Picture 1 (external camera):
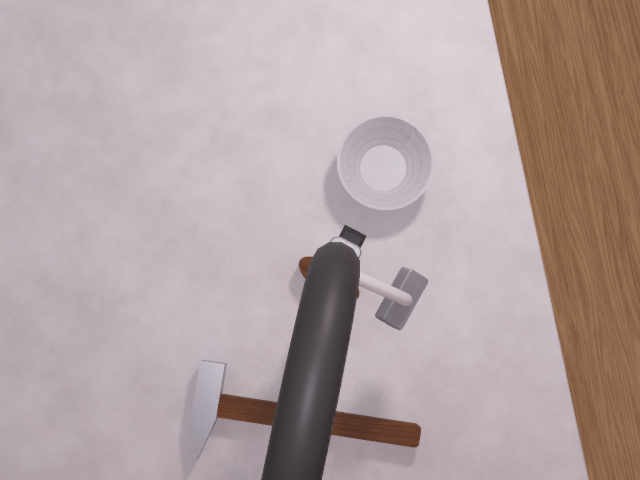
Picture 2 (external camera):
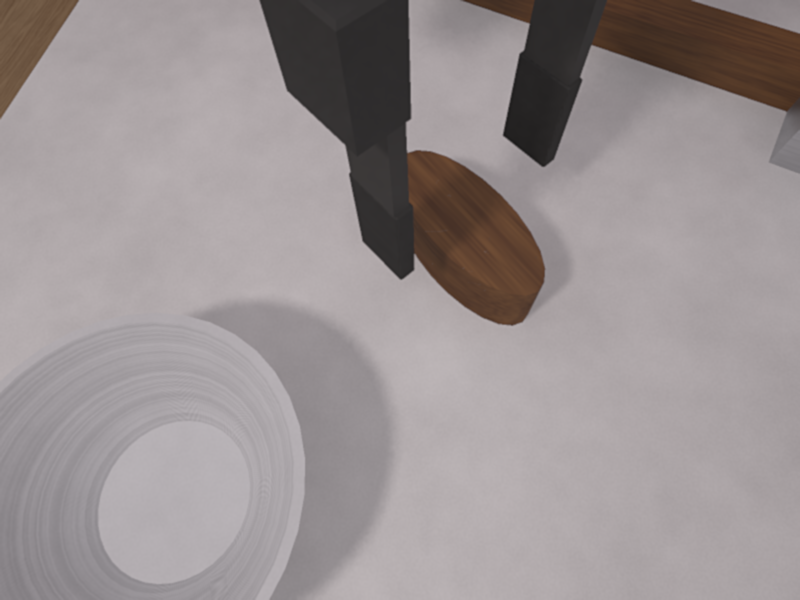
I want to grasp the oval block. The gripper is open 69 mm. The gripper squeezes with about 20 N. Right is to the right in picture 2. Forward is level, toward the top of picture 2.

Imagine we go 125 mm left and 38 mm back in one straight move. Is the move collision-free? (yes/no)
no
